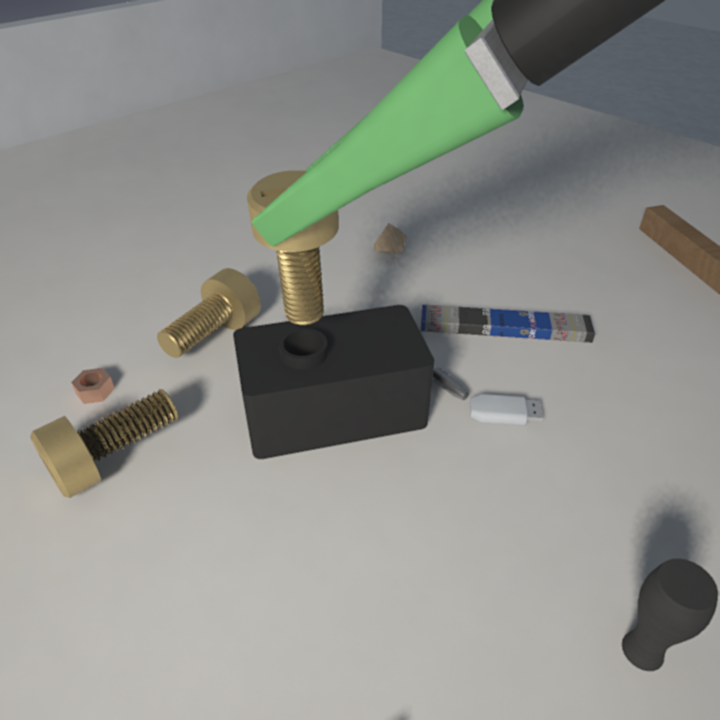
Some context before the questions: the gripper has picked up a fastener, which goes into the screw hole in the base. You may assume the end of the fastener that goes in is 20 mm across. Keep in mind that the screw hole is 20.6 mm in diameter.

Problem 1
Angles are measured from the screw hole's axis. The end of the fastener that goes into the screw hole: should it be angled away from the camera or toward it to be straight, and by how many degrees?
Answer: Toward the camera, 3°

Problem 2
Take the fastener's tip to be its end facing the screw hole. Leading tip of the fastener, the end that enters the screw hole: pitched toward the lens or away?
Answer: Away

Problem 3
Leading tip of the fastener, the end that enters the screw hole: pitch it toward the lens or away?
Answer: Toward the lens

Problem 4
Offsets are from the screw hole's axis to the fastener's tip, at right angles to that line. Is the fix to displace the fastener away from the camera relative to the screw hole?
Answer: Yes

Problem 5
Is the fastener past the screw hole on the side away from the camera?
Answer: No

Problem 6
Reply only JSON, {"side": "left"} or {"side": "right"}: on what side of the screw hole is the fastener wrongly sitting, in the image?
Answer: {"side": "right"}

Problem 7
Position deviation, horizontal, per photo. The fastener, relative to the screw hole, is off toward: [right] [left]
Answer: Right
